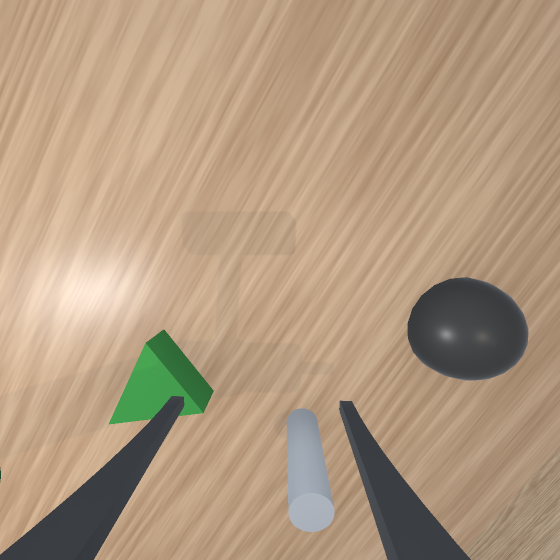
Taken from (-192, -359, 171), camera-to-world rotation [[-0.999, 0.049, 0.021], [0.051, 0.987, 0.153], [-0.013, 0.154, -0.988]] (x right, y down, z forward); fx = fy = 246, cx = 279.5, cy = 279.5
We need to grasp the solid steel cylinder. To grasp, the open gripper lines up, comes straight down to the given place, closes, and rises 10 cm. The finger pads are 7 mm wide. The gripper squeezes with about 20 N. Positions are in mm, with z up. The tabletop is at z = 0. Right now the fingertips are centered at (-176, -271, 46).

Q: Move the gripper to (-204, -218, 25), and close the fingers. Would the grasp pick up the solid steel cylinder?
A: Yes.

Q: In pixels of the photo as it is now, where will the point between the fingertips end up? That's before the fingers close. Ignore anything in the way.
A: (311, 452)

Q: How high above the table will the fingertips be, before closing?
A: 25 mm

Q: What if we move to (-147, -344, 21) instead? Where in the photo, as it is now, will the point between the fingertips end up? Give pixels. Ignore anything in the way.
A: (210, 270)

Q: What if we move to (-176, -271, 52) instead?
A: (260, 410)

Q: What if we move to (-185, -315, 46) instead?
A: (273, 326)

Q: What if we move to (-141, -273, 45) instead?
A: (199, 402)

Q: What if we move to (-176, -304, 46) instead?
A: (257, 346)

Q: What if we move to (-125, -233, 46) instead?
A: (178, 464)

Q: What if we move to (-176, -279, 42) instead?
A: (261, 385)

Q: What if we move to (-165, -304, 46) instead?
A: (237, 347)
